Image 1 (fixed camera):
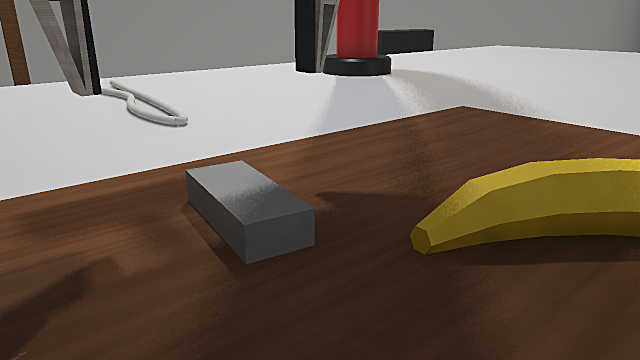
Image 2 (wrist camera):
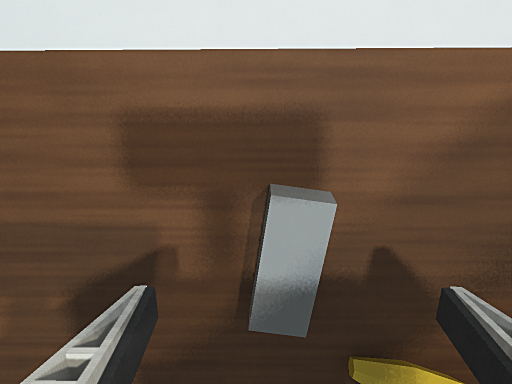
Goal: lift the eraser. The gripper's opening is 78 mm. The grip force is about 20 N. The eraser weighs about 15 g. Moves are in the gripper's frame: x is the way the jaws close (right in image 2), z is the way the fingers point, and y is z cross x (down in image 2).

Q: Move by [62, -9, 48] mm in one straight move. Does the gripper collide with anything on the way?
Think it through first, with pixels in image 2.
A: Path of the gripper's tip: [296, 302] to [442, 207]
Height above the table: 49 mm to 1 mm
After 59 mm, a finger hits the eraser at [307, 212].
Answer: Yes.

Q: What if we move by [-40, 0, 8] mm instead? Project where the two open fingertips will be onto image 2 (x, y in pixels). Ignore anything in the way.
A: [31, 284] and [289, 285]

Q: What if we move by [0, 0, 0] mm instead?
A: [158, 301] and [439, 302]
